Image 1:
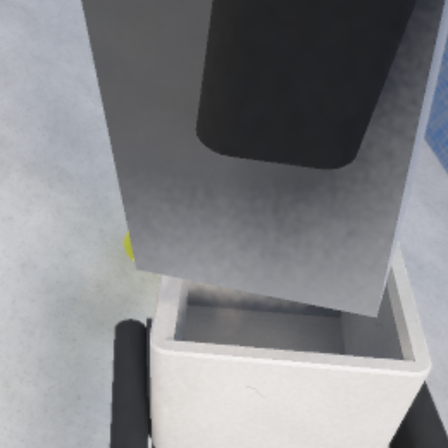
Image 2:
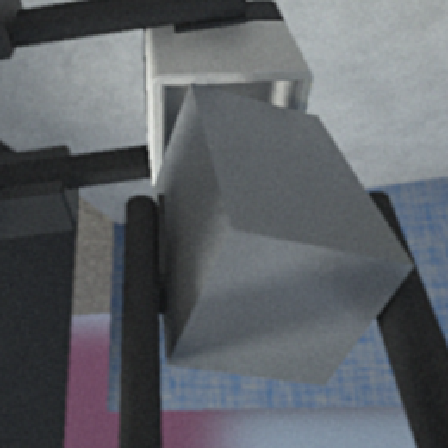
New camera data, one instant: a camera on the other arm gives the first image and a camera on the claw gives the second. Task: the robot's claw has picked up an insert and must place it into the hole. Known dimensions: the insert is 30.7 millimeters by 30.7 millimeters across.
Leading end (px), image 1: (282, 220)
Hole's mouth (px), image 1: (285, 270)
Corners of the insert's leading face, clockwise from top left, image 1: (217, 153), (415, 175), (376, 317), (136, 269)
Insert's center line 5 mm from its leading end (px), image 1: (283, 188)
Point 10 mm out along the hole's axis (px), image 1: (296, 215)
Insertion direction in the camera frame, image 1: [-0.02, 0.67, 0.74]
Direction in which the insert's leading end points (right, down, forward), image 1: [0.11, 0.68, 0.73]
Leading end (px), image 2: (231, 157)
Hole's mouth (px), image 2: (227, 139)
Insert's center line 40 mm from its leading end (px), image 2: (270, 276)
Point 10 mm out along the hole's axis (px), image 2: (234, 165)
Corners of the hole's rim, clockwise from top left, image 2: (165, 88), (299, 82), (280, 183), (165, 189)
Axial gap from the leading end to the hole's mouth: 9.6 mm
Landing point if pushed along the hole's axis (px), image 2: (224, 133)
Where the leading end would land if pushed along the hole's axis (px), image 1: (272, 273)
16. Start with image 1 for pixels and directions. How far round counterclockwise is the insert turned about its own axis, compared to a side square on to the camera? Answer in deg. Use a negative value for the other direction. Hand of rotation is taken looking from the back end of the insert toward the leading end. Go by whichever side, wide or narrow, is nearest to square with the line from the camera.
-15
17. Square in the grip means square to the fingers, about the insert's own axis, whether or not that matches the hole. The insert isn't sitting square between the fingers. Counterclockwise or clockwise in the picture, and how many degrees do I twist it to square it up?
Counterclockwise, 17°
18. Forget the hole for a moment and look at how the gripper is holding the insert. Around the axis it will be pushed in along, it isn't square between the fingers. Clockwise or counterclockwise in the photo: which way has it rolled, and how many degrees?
clockwise, 17 degrees
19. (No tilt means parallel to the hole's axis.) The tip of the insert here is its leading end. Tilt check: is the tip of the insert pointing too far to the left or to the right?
right
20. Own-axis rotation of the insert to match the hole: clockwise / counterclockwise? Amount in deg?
Counterclockwise, 18°
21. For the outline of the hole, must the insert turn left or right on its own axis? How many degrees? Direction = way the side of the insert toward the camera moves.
Right, 18°
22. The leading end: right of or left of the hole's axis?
Left
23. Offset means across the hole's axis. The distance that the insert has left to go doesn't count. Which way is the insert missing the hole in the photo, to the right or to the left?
It's missing it to the left.
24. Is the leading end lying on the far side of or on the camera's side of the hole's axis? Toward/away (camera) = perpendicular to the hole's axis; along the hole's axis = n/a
Camera's side
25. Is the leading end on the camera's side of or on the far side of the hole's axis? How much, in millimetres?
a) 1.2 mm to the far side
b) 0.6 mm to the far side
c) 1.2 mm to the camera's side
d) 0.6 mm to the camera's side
c
